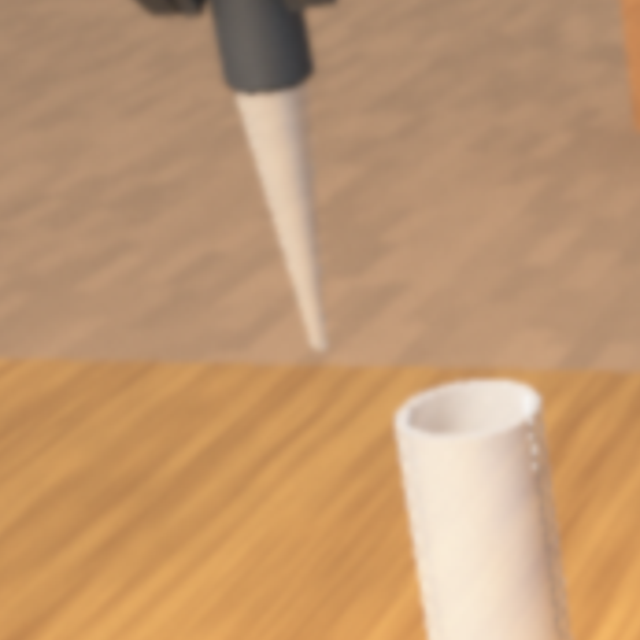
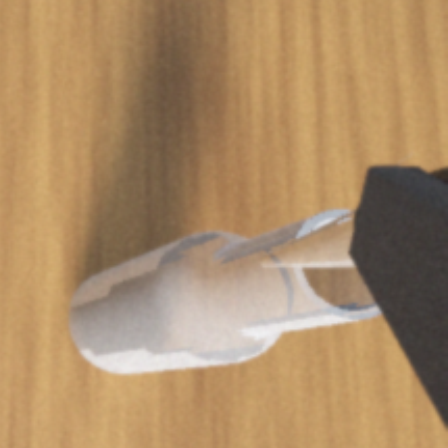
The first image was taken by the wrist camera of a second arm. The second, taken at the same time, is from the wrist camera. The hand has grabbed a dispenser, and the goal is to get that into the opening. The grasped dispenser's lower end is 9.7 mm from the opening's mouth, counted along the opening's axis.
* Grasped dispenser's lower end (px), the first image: (319, 347)
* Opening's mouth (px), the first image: (467, 409)
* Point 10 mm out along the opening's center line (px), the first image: (457, 339)
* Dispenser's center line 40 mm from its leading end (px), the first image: (266, 57)
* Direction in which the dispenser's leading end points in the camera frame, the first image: [0.12, 0.92, 0.37]
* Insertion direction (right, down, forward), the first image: [0.11, 0.93, 0.34]
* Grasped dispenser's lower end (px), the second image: (264, 261)
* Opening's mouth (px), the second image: (348, 263)
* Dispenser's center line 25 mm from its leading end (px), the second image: (346, 241)
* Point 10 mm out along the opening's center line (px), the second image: (380, 255)
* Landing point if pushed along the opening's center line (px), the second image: (239, 268)
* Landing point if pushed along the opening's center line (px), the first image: (331, 413)

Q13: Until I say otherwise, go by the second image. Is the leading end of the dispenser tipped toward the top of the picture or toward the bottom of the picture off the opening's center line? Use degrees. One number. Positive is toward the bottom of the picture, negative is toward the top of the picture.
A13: -1

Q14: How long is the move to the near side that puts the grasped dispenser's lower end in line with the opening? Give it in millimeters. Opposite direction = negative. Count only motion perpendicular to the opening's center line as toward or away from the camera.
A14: -18.7

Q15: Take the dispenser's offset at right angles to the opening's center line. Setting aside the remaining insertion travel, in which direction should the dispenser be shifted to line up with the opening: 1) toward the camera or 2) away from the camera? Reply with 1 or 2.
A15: 2
